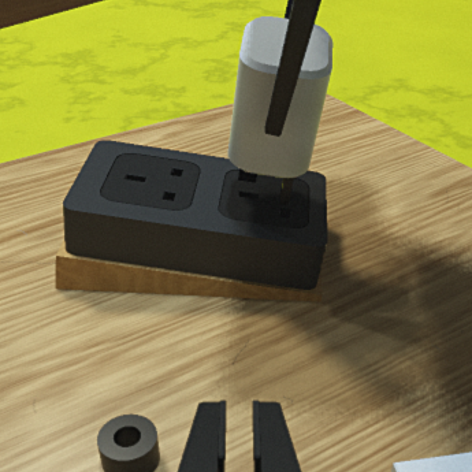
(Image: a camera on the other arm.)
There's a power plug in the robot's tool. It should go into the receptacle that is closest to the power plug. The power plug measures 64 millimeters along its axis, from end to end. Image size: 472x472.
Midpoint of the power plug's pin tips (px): (264, 182)
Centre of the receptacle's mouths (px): (265, 197)
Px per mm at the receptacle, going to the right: 2.2
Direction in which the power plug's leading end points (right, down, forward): [-0.11, 0.65, 0.75]
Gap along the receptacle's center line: 7 mm
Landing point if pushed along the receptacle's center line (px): (261, 196)
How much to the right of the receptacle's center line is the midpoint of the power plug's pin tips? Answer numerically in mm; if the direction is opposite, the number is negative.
-2
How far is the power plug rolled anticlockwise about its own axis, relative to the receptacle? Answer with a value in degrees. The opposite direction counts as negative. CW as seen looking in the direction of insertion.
0
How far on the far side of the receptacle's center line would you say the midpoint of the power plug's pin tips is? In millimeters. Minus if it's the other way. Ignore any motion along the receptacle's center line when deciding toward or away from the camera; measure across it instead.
0
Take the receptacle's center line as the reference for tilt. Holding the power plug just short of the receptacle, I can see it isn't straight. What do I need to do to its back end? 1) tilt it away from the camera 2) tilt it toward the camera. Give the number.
1
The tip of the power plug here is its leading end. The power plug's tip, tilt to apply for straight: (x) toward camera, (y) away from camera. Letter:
x
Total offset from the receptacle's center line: 2 mm
